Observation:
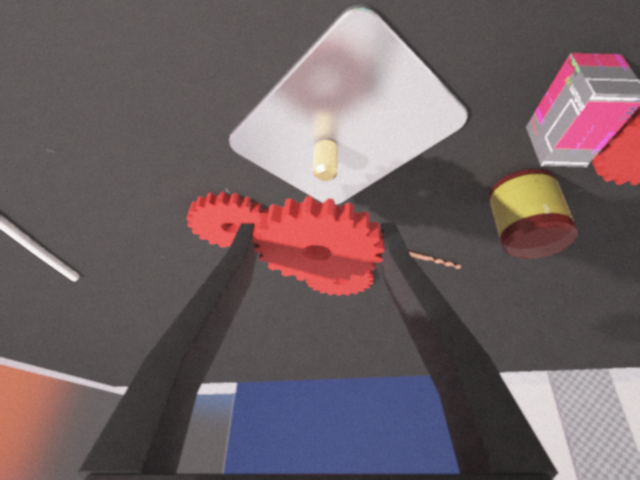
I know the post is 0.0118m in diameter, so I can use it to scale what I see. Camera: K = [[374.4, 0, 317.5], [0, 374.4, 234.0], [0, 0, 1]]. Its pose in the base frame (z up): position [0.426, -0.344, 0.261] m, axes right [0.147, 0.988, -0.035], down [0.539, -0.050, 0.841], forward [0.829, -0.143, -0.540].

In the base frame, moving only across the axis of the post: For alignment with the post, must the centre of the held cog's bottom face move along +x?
no

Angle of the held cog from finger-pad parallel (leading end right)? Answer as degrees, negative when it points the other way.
+4.7

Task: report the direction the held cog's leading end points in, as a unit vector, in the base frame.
[0.03, 0.04, -1.00]

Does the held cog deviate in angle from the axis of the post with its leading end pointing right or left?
right

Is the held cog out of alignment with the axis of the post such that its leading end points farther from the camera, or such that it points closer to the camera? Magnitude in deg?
1.2° farther

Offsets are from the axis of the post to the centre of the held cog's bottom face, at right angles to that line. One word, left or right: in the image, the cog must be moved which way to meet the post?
right

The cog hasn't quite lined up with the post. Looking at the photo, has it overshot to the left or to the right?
It has overshot to the left.

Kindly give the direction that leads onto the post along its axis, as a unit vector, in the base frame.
[0.00, 0.00, -1.00]

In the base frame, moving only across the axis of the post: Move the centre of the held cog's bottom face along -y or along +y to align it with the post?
+y
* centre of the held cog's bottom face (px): [318, 237]
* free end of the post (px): [325, 176]
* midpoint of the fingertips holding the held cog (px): [318, 237]
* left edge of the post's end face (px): [317, 175]
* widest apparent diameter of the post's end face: 16 px
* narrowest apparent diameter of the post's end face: 11 px
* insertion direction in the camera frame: [0.04, -0.84, 0.54]
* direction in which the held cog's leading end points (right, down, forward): [0.08, -0.83, 0.56]
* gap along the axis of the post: 33 mm
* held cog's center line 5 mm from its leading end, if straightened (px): [318, 247]
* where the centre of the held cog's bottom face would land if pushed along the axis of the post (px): [321, 180]
